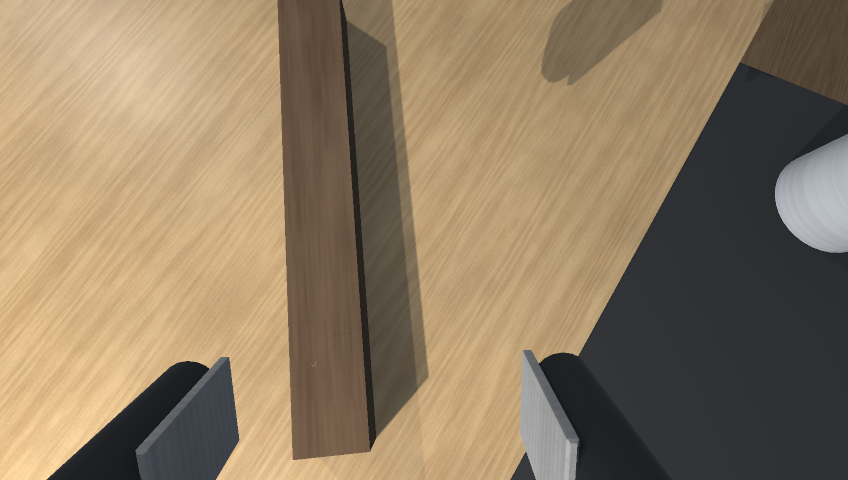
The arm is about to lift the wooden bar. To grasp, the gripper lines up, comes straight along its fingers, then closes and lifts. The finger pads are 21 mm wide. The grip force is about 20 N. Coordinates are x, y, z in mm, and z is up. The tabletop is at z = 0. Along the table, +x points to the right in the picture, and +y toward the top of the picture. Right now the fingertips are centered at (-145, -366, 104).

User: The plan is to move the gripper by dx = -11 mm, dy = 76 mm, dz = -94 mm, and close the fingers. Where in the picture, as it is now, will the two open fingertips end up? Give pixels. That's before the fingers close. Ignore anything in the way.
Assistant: (308, 199) and (444, 197)

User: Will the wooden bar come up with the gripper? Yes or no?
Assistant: No

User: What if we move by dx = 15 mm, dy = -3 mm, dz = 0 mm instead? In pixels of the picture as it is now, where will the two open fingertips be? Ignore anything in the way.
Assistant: (301, 410) and (587, 404)

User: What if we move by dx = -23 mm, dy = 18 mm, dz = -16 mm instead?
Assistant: (178, 318) and (415, 313)

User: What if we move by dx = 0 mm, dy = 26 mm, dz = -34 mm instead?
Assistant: (288, 295) and (493, 291)

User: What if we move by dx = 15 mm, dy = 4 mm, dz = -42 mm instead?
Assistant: (338, 366) and (539, 362)

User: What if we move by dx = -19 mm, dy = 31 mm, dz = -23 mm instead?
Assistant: (212, 275) and (433, 270)
